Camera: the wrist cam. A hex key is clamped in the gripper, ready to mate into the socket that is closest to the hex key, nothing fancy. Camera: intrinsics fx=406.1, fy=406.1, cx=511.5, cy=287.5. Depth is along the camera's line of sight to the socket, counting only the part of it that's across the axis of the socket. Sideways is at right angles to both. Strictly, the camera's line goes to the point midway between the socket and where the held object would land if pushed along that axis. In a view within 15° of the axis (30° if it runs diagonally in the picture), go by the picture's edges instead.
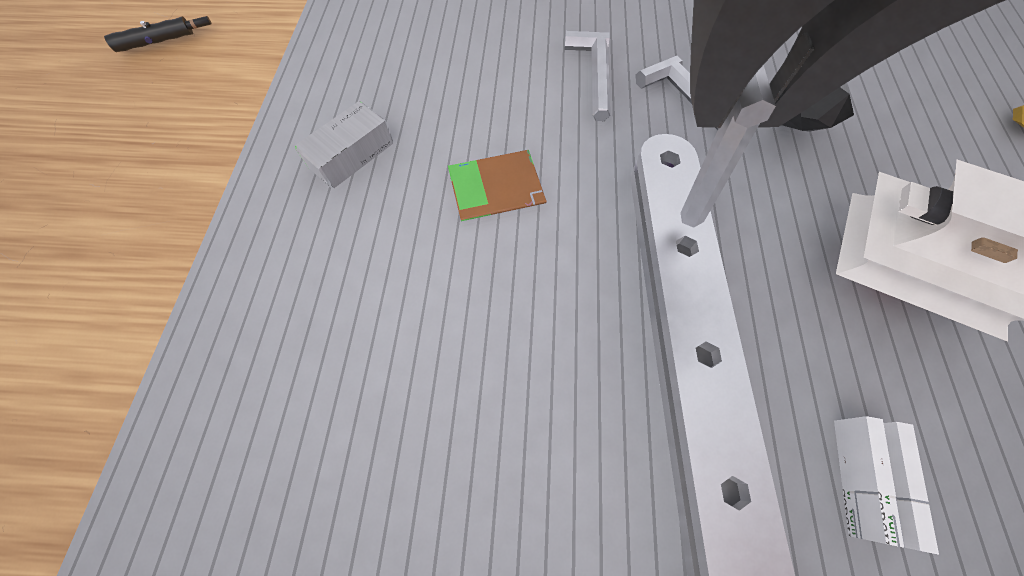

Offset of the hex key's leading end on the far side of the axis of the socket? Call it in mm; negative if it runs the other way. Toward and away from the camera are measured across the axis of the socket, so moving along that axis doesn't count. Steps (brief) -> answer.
Tip at (691, 218), socket at (687, 246)
Gap along the axis ≈ 7.9 mm
Pushed straight in, it lands at (683, 229)
Its miss has a component of 12.4 px further from the camera
Scale that way ≈ 2.13 px/mm
Offset = 12.4 / 2.13 = 5.8 mm
=> 5.8
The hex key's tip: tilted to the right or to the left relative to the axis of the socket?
right
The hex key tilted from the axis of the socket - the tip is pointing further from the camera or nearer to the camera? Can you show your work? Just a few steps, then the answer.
Tip at (691, 218)
50 mm back along its center line: (743, 116)
If it were straight, that would be at (767, 113)
The difference has a component of 12.0 px nearer to the camera
At about 2.75 px/mm, that's 12.0 / 2.75 = 4.4 mm
Its rear end leans asin(4.4 / 50) = 5° that way, so its tip points further from the camera
=> further
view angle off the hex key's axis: 35 deg
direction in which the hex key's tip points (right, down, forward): [0.13, 0.39, 0.91]
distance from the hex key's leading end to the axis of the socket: 7.7 mm
